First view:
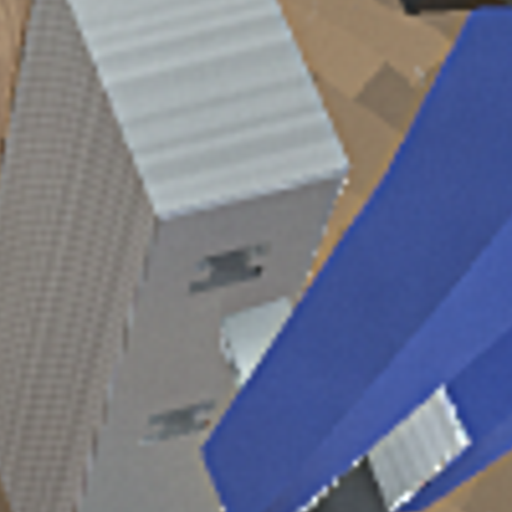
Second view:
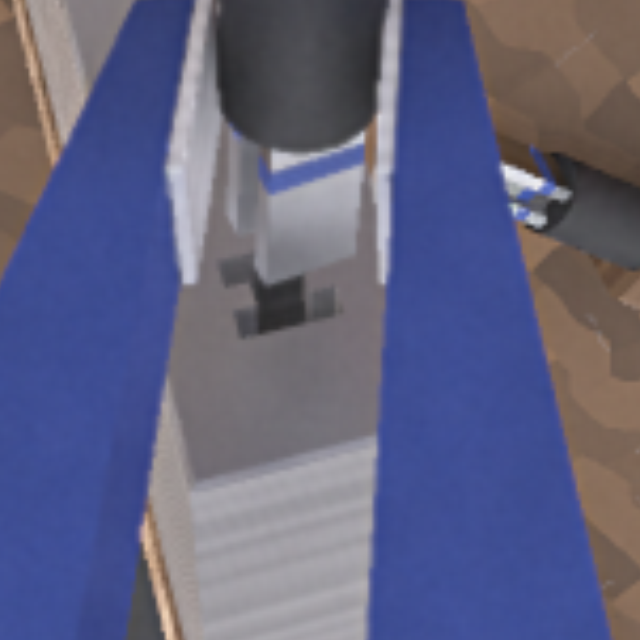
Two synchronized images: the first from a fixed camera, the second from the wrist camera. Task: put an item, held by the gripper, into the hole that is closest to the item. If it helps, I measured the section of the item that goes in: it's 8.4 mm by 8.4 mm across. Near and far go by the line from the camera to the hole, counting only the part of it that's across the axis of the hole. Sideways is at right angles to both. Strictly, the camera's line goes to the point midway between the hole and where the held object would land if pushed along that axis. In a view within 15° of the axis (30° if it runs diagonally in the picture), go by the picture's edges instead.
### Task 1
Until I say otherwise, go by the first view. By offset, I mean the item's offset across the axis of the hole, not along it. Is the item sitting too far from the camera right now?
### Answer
No

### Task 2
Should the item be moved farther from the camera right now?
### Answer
Yes

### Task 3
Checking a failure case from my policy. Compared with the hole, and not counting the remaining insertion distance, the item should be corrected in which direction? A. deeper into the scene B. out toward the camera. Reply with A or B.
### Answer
A

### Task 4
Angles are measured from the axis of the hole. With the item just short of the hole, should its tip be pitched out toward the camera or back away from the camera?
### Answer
Out toward the camera

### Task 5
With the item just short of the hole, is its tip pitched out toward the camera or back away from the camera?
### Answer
Back away from the camera

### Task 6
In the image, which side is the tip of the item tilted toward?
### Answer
Right

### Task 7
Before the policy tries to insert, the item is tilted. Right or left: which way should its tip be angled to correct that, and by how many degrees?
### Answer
Left, 2 degrees

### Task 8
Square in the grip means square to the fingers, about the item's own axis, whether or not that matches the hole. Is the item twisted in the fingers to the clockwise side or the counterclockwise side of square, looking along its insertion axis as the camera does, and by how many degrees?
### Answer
the counterclockwise side, 28 degrees

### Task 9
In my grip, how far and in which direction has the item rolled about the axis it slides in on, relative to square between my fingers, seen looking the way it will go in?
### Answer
28° counterclockwise

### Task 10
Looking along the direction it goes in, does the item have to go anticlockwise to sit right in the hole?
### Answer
No

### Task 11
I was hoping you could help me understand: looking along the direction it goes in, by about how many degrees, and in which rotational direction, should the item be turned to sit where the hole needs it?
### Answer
10° clockwise
